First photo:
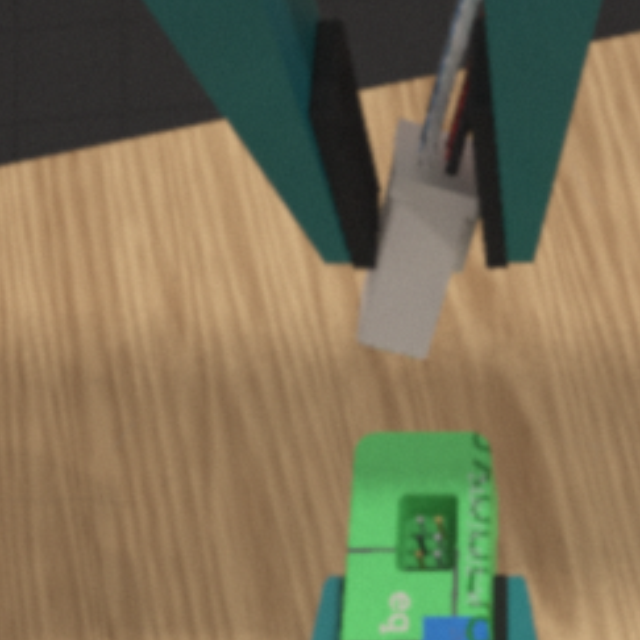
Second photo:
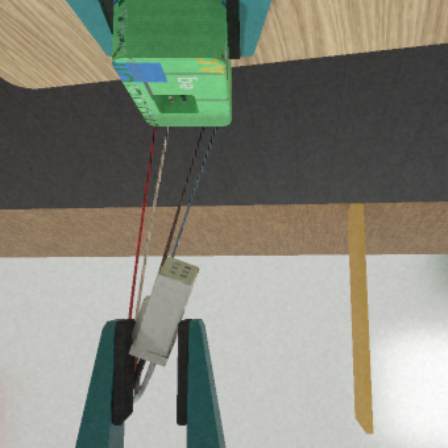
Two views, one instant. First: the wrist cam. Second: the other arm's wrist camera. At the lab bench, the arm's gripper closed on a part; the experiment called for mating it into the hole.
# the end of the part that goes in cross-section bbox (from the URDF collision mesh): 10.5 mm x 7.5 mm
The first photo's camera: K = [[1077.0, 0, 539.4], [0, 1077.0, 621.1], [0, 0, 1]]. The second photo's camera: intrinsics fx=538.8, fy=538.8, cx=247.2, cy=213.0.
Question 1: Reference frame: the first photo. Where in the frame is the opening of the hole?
[427, 532]

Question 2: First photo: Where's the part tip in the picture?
[393, 325]

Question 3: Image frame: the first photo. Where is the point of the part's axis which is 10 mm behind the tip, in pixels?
[415, 243]

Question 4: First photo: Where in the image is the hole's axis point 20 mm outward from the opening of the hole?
[406, 462]

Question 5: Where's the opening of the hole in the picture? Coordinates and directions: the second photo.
[176, 104]

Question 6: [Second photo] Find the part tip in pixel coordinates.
[180, 269]

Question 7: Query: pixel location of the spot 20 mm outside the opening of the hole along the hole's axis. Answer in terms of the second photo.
[174, 203]

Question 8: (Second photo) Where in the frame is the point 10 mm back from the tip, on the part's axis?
[165, 310]

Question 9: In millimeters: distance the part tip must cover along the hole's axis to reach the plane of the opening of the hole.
32.6 mm

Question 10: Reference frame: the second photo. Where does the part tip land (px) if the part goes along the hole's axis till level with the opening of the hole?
[182, 119]

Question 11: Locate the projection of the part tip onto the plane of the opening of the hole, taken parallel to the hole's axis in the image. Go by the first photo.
[429, 465]

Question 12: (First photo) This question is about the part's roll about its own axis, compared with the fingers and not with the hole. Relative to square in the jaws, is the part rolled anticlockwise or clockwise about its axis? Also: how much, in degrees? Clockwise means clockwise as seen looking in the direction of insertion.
4° anticlockwise

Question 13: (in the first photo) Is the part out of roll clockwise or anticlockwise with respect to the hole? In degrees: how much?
0°

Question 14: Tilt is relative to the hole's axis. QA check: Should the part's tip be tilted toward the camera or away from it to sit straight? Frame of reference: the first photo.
The tip should be tilted 17° away from the camera.

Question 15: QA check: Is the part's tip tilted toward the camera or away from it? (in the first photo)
The tip is tilted 17° toward the camera.

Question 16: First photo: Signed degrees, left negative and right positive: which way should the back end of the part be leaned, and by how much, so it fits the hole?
-25°

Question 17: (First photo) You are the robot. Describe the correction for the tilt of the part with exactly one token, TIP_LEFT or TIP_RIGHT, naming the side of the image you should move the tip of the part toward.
TIP_RIGHT

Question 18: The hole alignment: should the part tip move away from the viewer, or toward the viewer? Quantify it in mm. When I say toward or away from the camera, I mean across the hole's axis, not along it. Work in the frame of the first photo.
9.5 mm toward

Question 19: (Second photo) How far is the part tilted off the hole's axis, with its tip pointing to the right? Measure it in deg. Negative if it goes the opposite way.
16
